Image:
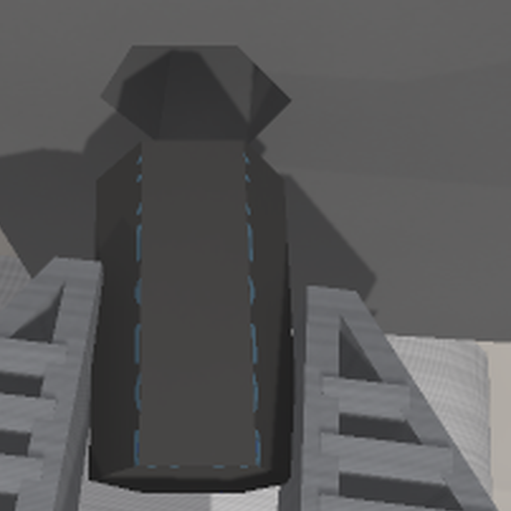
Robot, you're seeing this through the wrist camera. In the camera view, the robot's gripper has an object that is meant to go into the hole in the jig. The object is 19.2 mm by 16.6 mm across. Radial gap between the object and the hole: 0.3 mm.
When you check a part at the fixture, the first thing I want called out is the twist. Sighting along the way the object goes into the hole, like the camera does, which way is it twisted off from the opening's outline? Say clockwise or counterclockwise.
clockwise

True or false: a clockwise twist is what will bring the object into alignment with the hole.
False

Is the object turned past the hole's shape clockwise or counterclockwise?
clockwise

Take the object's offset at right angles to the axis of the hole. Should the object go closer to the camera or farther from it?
Closer

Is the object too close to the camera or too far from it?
Too far

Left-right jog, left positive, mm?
0.7 mm

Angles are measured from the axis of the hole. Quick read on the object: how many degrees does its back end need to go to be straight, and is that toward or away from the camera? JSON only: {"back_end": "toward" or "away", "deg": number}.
{"back_end": "toward", "deg": 3.0}

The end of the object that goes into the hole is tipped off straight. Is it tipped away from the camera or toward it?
toward

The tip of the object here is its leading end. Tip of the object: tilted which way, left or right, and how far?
7.1° to the left

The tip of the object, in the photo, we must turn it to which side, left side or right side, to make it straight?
right

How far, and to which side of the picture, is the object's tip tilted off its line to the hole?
7.1° to the left
